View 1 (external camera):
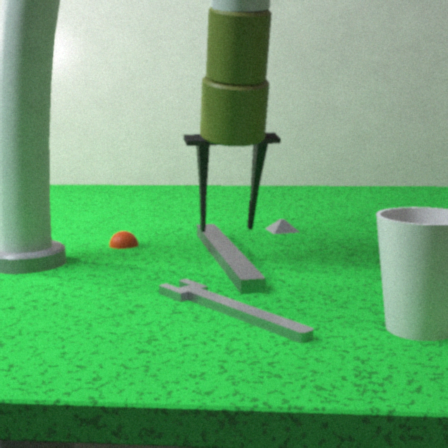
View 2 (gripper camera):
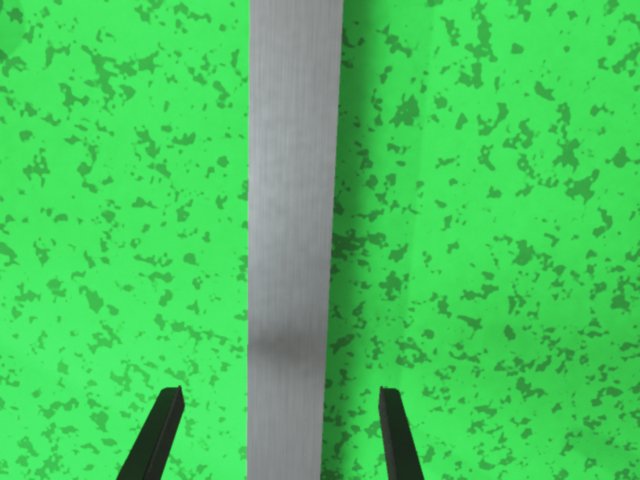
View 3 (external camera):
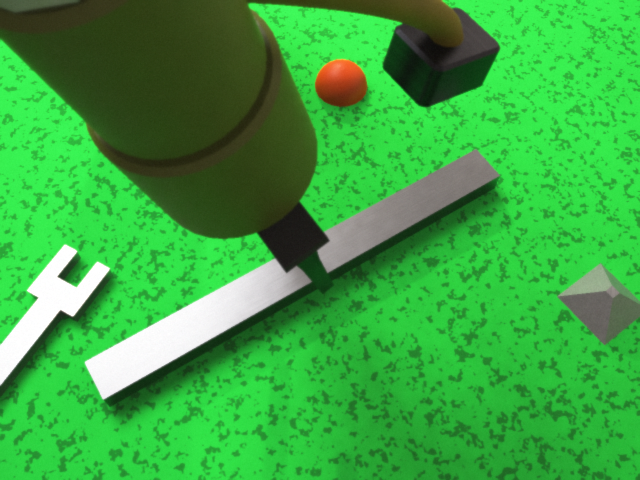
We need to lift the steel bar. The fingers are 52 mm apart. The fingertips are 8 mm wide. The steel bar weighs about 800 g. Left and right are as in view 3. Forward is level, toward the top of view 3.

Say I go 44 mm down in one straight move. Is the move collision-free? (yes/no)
no
